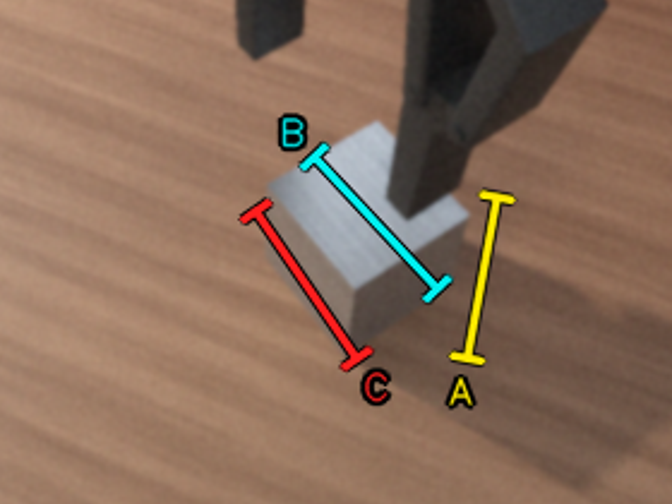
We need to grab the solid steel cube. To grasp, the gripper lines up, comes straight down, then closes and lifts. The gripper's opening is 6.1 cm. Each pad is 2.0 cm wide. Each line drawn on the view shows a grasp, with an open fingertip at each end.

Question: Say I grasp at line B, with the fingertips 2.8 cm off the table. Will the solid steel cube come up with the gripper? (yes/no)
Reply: yes
